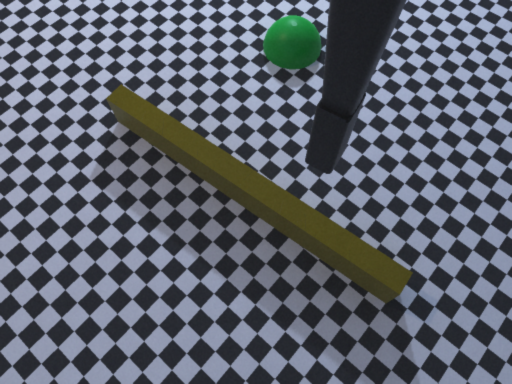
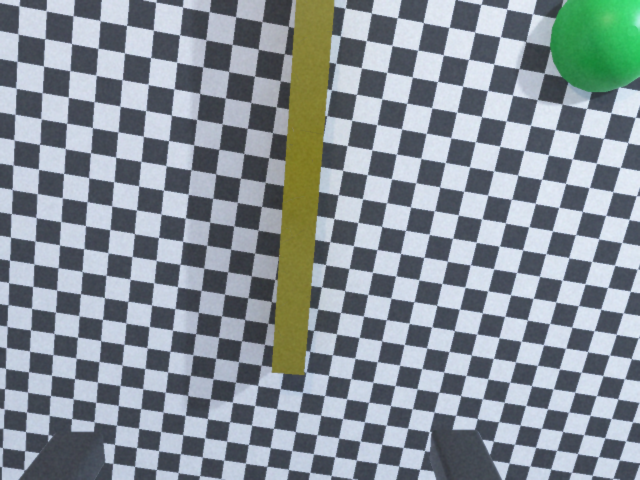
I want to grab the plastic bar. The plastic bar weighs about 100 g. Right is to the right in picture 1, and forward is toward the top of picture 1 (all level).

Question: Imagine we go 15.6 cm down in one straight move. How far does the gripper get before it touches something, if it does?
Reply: All the way
